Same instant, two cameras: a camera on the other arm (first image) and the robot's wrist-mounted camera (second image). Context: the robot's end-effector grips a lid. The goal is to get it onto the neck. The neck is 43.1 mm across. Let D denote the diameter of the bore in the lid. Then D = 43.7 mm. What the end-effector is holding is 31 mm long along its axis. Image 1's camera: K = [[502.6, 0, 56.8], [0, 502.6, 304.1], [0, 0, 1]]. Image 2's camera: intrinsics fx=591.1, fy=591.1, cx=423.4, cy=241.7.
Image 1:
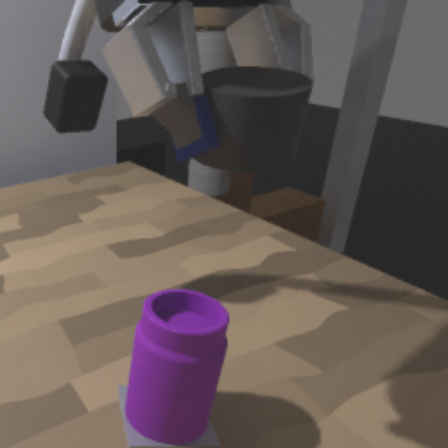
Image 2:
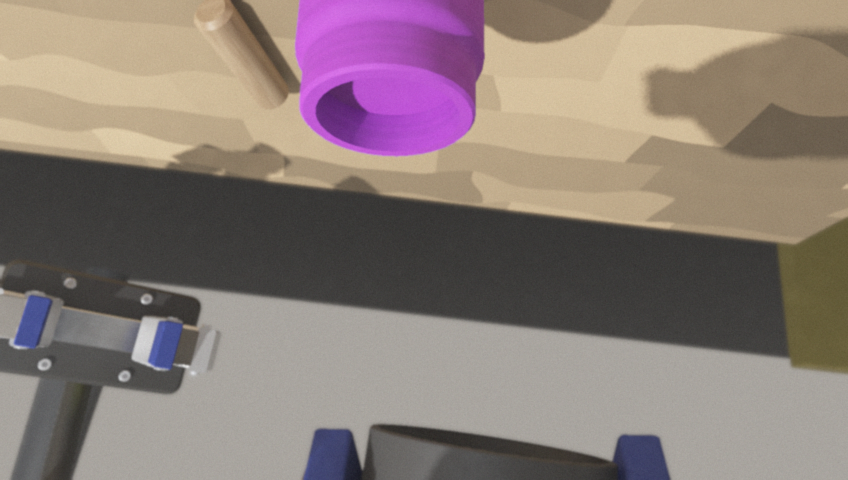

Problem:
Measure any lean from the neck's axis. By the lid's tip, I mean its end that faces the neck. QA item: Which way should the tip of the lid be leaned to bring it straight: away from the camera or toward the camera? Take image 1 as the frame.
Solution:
The tip should be leaned 8° toward the camera.
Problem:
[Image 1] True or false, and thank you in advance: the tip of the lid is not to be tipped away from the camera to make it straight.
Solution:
True
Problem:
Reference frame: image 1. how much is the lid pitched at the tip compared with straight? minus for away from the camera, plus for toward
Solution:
-8°
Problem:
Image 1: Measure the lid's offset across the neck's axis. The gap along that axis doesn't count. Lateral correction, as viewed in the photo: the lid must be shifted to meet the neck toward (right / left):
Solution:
Left
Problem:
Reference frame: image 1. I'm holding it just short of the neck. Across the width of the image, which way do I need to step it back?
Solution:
To the left.
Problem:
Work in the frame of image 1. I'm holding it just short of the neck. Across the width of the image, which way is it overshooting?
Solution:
To the right.
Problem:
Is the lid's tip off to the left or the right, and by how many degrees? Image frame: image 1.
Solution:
The right, 2°
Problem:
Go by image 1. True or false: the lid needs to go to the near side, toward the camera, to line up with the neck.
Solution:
True
